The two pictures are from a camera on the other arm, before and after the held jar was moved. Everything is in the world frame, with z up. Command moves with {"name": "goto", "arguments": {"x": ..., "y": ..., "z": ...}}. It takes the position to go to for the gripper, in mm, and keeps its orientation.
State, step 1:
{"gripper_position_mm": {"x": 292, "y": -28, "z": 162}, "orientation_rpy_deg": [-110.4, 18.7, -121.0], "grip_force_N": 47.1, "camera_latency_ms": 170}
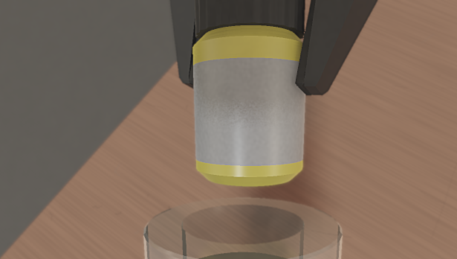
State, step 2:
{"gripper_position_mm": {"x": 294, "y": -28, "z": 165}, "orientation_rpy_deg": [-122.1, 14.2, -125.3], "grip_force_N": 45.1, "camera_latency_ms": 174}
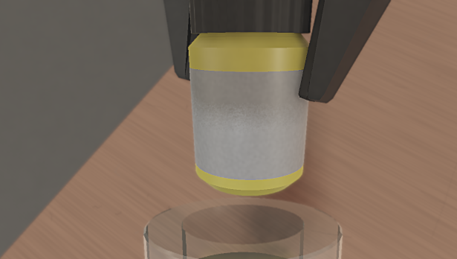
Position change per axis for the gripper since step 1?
{"x": 2, "y": 0, "z": 3}

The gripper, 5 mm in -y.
{"name": "goto", "arguments": {"x": 294, "y": -33, "z": 165}}
